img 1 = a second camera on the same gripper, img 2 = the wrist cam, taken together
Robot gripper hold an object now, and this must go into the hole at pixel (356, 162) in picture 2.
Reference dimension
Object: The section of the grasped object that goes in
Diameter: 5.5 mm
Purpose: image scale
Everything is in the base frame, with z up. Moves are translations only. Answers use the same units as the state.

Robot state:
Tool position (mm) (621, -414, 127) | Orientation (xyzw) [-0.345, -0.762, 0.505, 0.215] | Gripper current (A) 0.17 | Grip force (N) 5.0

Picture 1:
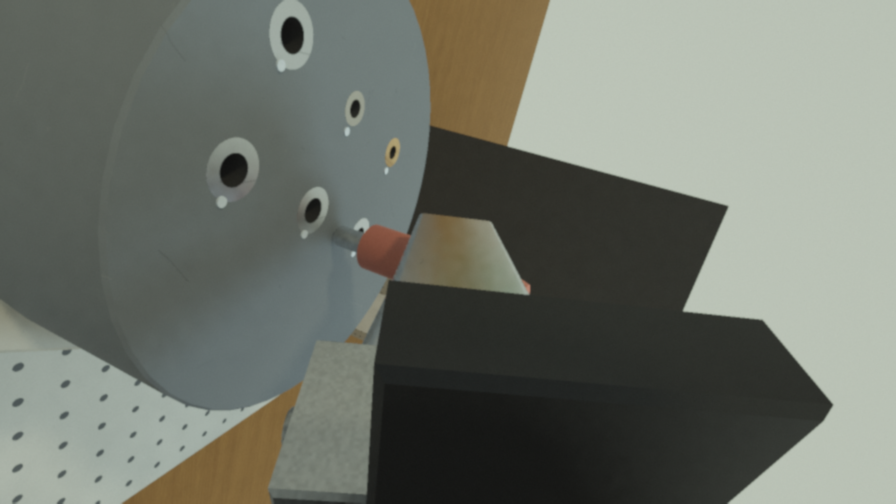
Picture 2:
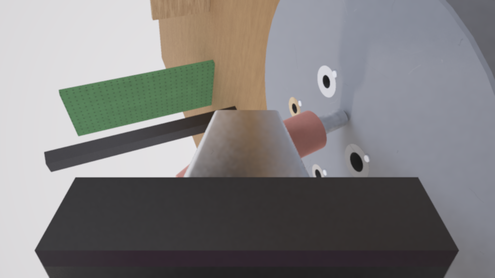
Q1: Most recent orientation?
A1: [-0.345, -0.762, 0.505, 0.215]
